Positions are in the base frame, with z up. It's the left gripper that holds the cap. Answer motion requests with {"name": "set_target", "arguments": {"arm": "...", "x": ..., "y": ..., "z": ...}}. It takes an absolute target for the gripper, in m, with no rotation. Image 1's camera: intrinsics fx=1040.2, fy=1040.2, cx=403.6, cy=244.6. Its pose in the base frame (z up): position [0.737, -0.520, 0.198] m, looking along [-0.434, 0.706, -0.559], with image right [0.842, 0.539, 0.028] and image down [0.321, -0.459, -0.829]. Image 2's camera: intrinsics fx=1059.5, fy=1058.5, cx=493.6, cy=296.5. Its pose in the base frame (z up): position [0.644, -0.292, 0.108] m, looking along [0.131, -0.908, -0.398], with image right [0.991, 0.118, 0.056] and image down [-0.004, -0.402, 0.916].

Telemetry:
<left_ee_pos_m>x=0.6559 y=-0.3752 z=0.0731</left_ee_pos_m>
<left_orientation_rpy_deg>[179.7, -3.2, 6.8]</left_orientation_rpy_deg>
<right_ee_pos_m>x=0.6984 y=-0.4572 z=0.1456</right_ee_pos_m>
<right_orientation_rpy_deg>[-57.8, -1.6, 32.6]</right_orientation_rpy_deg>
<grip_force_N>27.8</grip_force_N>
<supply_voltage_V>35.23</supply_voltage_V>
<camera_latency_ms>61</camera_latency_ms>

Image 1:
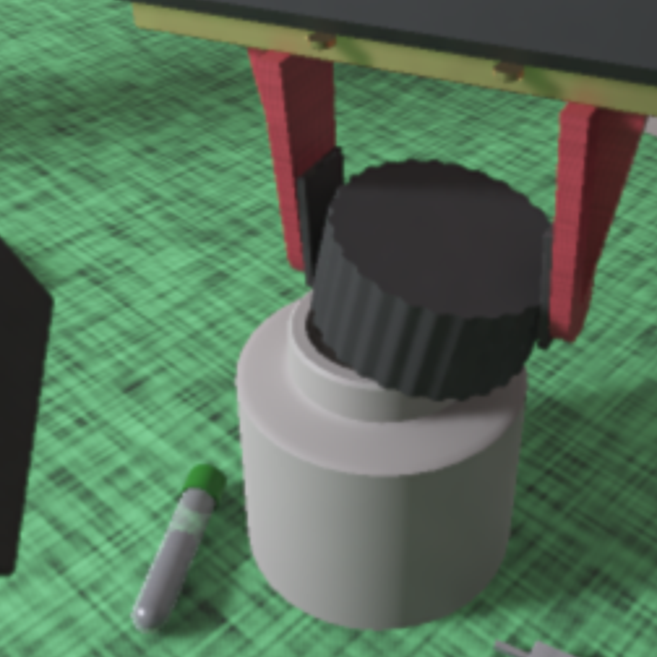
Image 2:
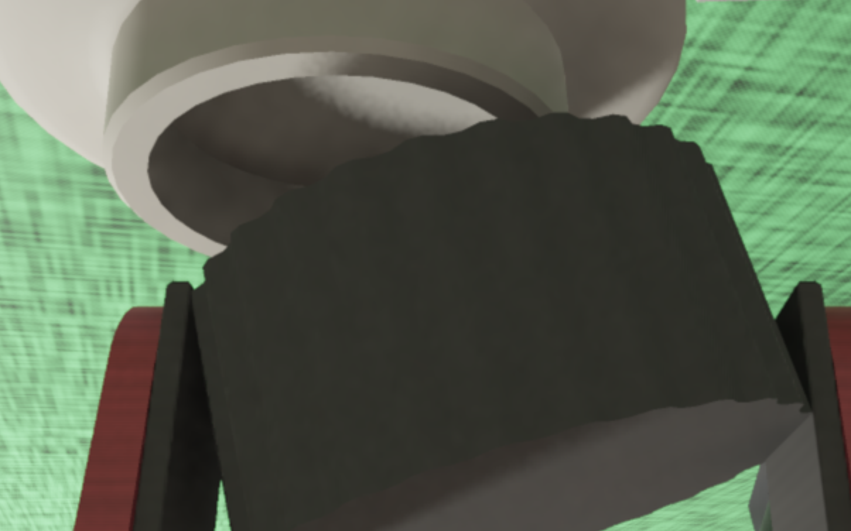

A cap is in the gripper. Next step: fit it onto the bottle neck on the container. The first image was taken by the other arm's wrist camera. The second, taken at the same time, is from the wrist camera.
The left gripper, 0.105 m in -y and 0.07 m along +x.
{"name": "set_target", "arguments": {"arm": "left", "x": 0.7259, "y": -0.4802, "z": 0.0731}}
